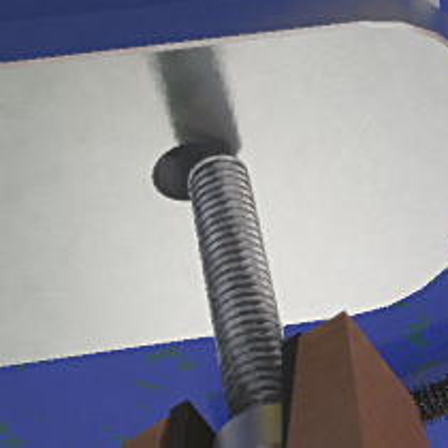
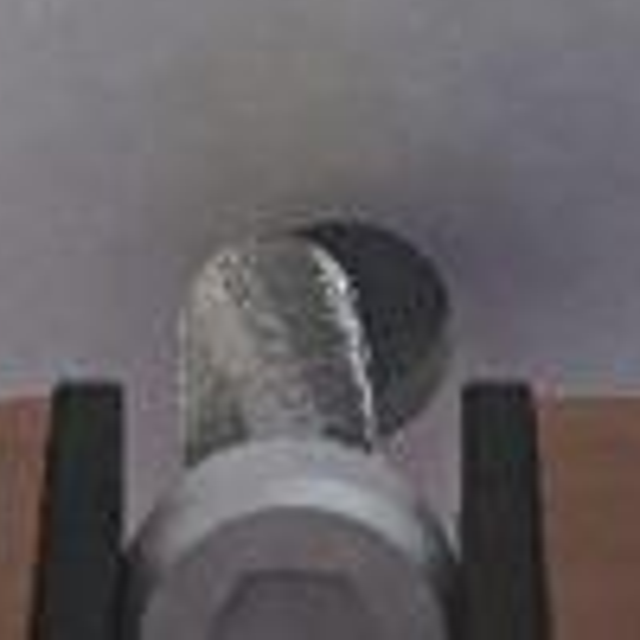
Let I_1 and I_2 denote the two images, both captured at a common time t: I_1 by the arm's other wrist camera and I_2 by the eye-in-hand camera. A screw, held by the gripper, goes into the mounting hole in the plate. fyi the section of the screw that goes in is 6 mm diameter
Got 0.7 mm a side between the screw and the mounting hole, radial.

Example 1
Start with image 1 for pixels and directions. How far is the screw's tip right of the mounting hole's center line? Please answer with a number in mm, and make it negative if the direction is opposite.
+2

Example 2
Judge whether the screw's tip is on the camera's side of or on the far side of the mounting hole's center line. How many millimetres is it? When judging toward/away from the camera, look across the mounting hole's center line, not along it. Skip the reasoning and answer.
0 mm
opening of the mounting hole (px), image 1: (190, 172)
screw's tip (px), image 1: (218, 176)
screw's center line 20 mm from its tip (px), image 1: (249, 337)
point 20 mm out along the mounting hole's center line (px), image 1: (222, 328)
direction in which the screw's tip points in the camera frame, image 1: [-0.19, -0.55, 0.81]
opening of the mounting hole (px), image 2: (342, 334)
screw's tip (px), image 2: (271, 323)
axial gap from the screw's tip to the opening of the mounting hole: 2 mm
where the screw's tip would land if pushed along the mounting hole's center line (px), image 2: (272, 310)
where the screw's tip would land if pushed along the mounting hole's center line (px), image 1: (215, 164)
